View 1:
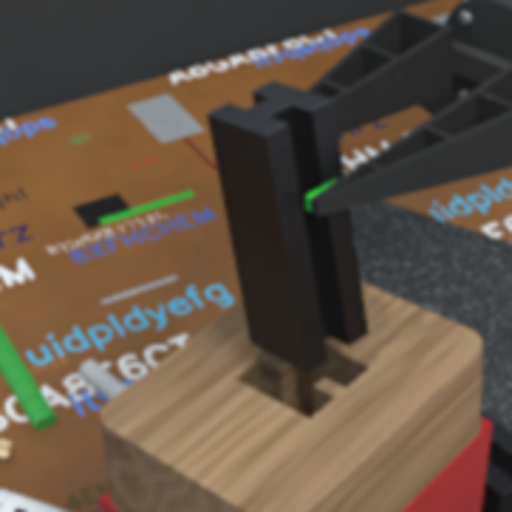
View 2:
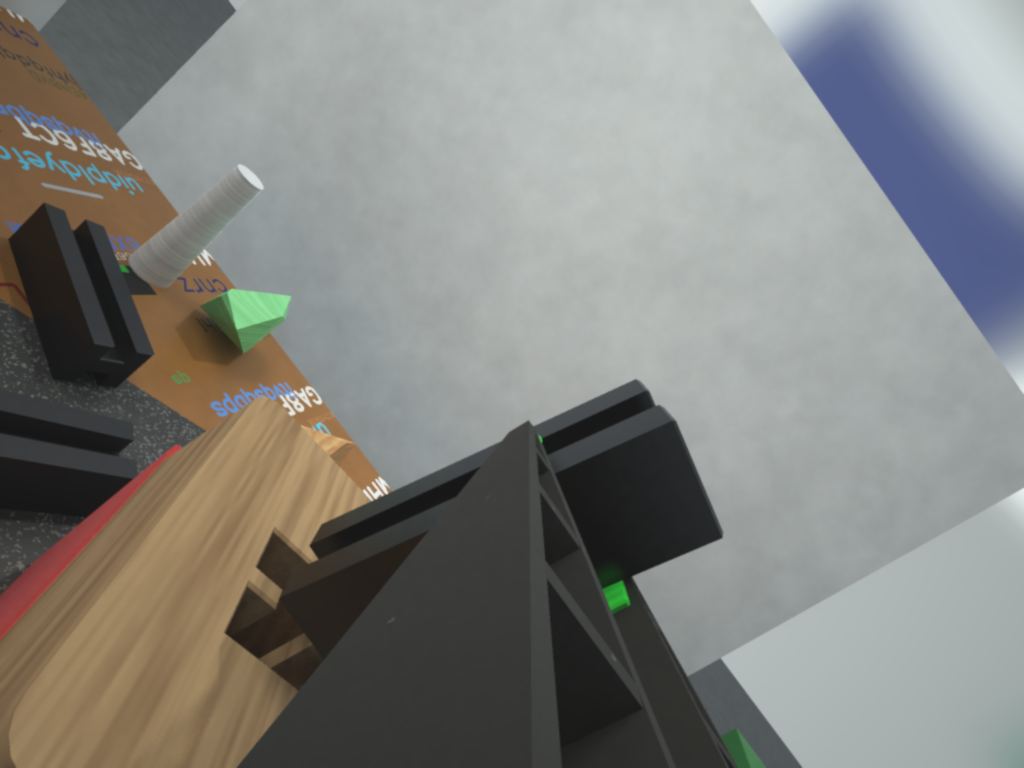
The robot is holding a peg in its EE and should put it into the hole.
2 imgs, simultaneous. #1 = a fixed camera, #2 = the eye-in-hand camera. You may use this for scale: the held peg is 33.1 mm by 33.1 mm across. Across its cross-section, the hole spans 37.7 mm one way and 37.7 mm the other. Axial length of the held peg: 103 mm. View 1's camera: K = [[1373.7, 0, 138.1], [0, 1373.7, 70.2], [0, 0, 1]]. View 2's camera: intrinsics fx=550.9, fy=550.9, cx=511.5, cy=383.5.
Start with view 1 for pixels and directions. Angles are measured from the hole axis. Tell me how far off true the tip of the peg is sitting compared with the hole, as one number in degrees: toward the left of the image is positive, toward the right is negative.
-6°

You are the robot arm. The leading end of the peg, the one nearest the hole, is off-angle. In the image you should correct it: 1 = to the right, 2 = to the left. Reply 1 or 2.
2

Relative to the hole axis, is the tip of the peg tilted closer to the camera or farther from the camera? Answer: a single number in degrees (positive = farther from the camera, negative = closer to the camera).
-4

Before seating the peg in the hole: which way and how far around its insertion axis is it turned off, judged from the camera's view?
clockwise 8°

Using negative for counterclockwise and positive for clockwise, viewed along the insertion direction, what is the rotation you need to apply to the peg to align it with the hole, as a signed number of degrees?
-8°

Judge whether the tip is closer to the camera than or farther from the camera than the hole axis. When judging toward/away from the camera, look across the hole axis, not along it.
Farther
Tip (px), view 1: [309, 339]
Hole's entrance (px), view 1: [301, 371]
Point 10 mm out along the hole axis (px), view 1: [300, 351]
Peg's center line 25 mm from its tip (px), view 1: [300, 285]
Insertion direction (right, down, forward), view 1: [0.09, 0.89, 0.45]
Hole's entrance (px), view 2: [301, 615]
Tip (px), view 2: [332, 604]
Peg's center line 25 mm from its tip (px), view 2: [412, 569]
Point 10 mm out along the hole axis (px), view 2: [328, 599]
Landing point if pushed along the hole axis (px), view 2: [295, 626]
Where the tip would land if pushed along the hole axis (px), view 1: [310, 366]

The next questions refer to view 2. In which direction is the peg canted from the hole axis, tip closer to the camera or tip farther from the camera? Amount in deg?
5° closer

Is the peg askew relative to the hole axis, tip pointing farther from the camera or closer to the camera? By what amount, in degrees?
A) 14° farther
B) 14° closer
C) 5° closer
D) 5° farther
C

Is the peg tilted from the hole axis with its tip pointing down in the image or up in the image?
Up
